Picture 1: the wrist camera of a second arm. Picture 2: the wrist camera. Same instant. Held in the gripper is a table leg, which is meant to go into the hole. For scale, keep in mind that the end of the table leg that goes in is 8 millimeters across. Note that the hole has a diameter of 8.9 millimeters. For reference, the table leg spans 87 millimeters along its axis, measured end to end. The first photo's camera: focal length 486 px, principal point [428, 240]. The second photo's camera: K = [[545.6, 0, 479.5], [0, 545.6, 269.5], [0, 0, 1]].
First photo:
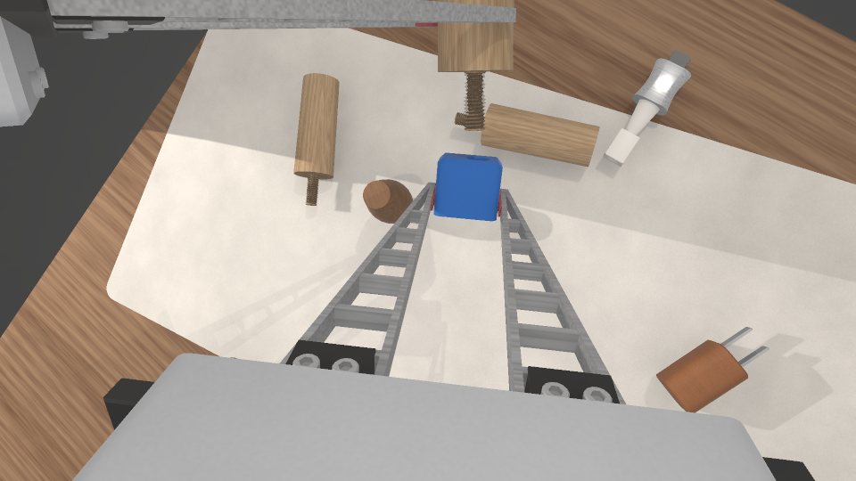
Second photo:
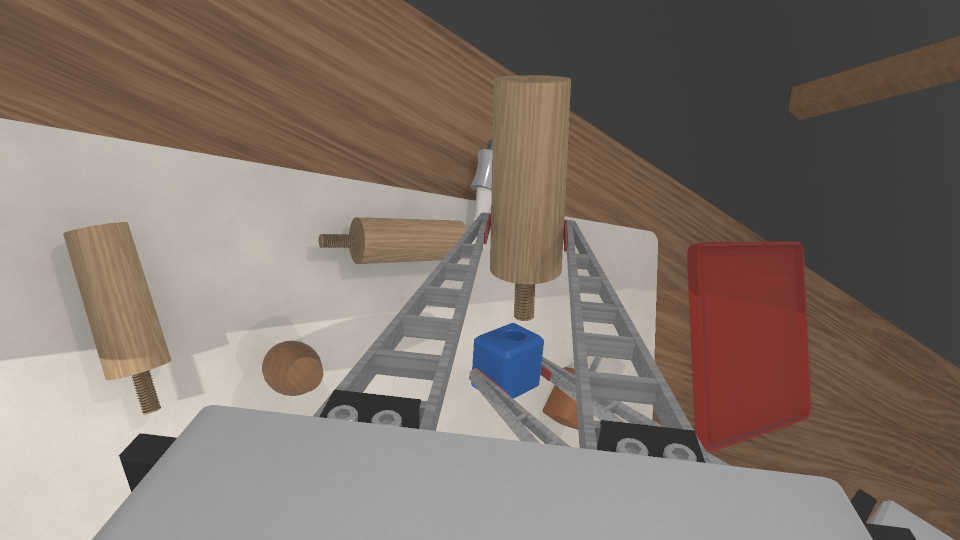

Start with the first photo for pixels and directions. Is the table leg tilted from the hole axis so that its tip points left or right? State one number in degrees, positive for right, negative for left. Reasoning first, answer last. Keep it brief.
Tip at [474, 129]
30 mm back along its center line: [475, 42]
If it were straight, that would be at [483, 42]
The difference has a component of 8.0 px left
At about 2.86 px/mm, that's 8.0 / 2.86 = 2.8 mm
Its back end leans asin(2.8 / 30) = 5° that way, so its tip points right
Final answer: 5
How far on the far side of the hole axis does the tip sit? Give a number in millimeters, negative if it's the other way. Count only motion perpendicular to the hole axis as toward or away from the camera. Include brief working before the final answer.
The first photo: tip at [474, 129], hole at [478, 158]
The second photo: tip at [523, 316], hole at [515, 334]
Let g be the gap along the axis, d the offset away from the first photo's camera, and s the offset to the right in the first photo
s ≈ -2.4 mm
In the first photo it looks 10.2 mm out along the axis: 0.99 g + 0.14 d = 10.2
In the second photo it looks 2.5 mm across the axis (right is positive): -0.75 d + 0.66 s = 2.5
Solving: g = 11.1 mm, d = -5.4 mm
Final answer: -5.4
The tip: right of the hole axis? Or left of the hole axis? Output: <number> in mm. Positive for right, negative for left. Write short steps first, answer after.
Tip at [474, 129], hole at [478, 158]
Gap along the axis ≈ 11.1 mm
Pushed straight in, it lands at [471, 159]
Its miss has a component of 6.3 px left
Scale that way ≈ 2.63 px/mm
Offset = 6.3 / 2.63 = 2.4 mm
Final answer: -2.4
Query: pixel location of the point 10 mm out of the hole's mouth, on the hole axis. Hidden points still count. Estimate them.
[480, 132]
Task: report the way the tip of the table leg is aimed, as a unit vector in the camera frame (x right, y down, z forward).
[0.02, 0.95, 0.31]
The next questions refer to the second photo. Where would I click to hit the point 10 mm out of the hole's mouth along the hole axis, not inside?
[517, 312]
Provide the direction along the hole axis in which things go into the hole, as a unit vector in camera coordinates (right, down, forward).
[-0.06, 0.93, 0.36]
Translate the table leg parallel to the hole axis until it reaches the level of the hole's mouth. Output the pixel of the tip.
[521, 341]
